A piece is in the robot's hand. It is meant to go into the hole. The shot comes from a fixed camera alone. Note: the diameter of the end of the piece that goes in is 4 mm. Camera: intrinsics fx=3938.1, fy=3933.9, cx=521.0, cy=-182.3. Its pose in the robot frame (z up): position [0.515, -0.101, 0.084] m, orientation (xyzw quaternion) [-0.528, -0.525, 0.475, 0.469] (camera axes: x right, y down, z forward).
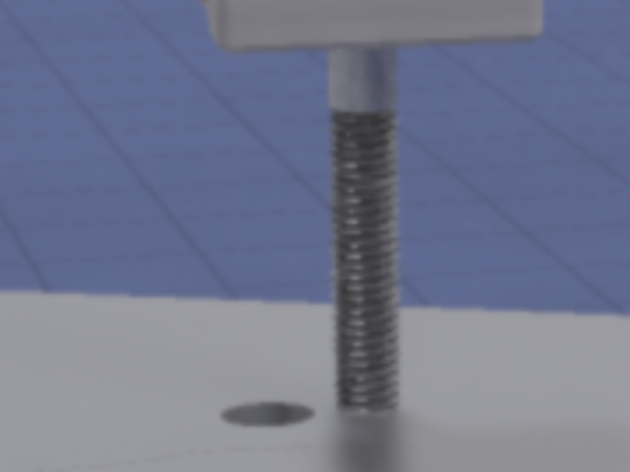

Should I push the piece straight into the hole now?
Not yet. Swing the piece's rear end 3 deg away from the camera, pivoting on its bottom. Shift the piece 6 mm left. Then guide it straight in.
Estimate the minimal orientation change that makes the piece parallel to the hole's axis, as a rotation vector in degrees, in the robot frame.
[0, -3, 0]
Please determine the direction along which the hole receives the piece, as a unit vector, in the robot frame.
[0.00, 0.00, -1.00]
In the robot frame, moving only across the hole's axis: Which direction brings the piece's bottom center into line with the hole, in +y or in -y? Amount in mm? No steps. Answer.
-y, 6 mm
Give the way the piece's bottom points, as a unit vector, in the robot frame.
[-0.05, -0.01, -1.00]
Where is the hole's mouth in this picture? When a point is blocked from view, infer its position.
(267, 414)
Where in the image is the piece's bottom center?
(367, 407)
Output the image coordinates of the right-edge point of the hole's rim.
(314, 413)
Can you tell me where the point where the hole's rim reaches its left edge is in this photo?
(219, 415)
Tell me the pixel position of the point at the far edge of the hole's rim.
(267, 402)
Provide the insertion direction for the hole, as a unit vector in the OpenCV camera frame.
[0.01, 0.99, 0.11]
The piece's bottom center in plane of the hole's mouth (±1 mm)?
Yes
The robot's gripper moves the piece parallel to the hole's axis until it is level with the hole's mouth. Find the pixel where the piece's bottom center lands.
(367, 411)
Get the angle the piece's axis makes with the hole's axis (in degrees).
3 deg
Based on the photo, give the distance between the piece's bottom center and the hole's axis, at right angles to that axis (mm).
6 mm
